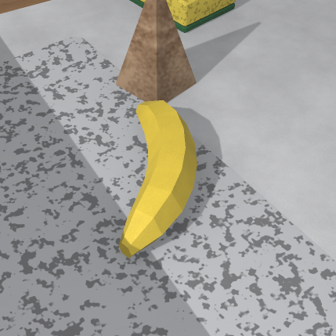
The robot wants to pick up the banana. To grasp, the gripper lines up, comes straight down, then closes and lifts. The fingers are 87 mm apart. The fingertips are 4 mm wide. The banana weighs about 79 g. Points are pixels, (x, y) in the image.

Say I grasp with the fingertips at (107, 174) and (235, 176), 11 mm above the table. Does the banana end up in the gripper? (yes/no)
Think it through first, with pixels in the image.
Way in: clear.
The fingers overlap it by 18 mm from their tips.
Width at the pads: 33 mm
Once gripped, the pads press on it about 5° from head-on.
Weight: about 79 g
Center of mass: (163, 164), 10 mm horizontally from the middle of where it's gripped
The pads can hold that.
Answer: yes
